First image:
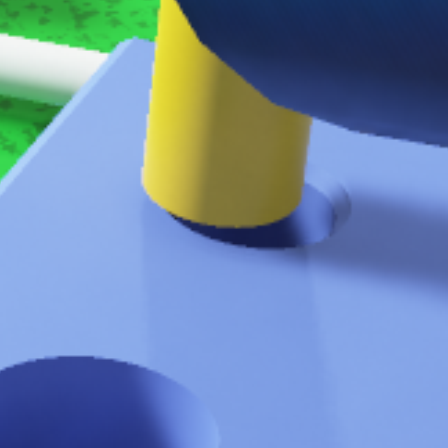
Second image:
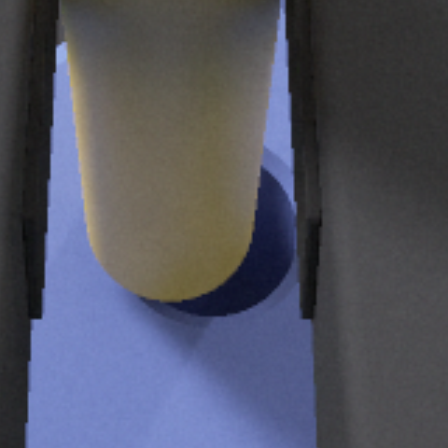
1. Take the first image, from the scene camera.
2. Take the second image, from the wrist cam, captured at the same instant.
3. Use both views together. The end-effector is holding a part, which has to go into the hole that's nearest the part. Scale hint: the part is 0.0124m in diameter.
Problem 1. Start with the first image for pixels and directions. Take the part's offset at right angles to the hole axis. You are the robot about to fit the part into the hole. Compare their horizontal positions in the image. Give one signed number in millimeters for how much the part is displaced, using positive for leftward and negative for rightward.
+2.6 mm
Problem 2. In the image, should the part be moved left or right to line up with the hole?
Right
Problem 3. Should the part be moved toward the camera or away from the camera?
away from the camera
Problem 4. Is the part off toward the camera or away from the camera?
toward the camera
